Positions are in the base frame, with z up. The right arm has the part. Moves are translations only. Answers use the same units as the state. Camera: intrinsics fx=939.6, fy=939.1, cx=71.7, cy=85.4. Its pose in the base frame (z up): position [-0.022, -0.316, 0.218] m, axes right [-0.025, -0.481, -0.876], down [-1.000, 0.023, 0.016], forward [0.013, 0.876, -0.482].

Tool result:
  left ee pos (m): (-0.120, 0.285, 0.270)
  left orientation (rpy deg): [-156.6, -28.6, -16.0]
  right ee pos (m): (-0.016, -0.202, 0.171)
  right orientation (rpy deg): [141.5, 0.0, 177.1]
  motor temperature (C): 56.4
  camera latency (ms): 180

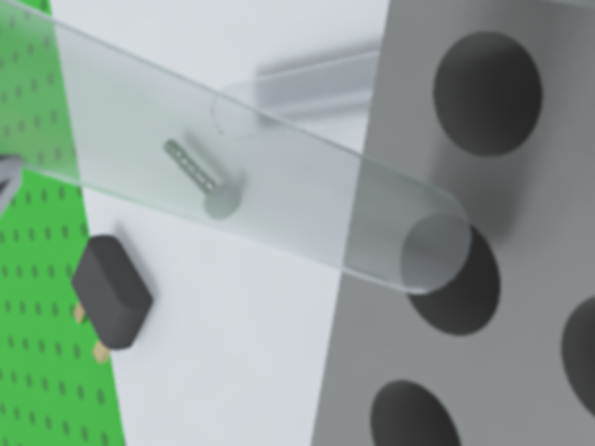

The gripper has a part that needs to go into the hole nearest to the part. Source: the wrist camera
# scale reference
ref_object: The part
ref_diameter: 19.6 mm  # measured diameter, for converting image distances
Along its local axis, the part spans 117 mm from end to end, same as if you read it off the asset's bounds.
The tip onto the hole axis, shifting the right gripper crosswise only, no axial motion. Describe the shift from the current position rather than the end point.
(-0.008, 0.003, 0.000)

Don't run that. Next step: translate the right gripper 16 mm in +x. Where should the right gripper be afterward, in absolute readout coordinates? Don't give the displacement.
(0.000, -0.202, 0.171)
